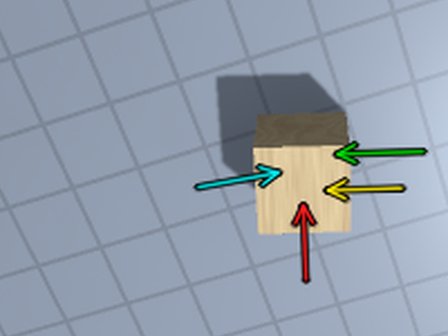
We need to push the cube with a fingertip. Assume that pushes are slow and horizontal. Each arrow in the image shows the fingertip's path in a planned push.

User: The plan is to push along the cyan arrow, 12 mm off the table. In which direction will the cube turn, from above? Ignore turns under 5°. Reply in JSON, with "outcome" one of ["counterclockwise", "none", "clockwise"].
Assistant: {"outcome": "none"}
